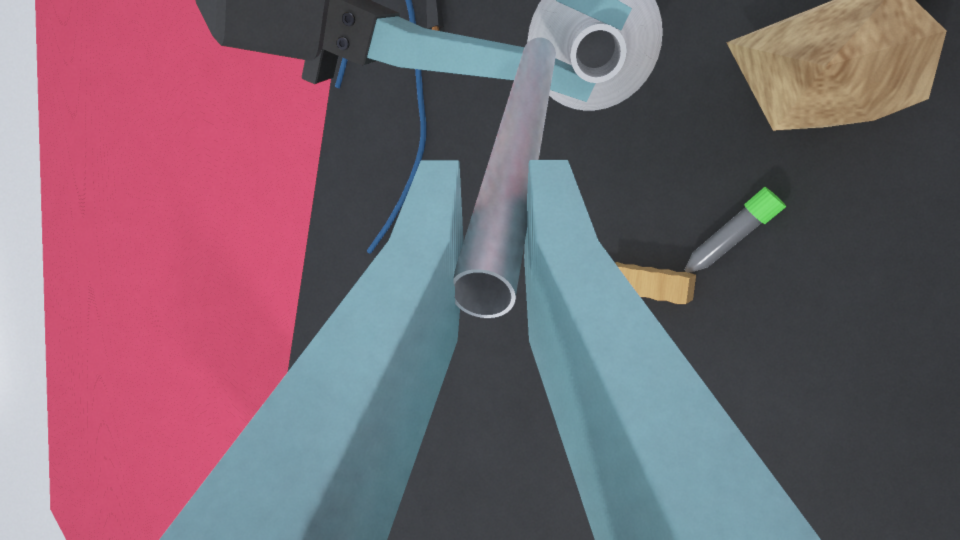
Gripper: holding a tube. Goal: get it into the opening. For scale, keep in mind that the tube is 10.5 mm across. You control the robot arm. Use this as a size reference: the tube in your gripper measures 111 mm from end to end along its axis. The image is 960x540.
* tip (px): (539, 54)
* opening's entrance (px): (598, 54)
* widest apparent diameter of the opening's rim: 48 px
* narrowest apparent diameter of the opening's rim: 43 px
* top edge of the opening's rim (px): (600, 30)
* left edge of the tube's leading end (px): (522, 54)
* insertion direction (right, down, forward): [0.17, -0.45, 0.88]
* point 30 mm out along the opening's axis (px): (601, 62)
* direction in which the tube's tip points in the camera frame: [0.17, -0.65, 0.74]

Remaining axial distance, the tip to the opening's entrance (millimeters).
Unclear from nearly end-on: about 0 to 14 mm. A side view would settle it.
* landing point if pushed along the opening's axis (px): (539, 54)
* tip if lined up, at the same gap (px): (598, 54)

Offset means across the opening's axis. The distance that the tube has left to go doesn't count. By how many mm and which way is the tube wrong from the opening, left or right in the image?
18 mm left

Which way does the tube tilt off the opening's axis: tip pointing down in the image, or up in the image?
up

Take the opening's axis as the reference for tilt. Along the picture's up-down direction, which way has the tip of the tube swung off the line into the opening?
Upward
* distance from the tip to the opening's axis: 18 mm
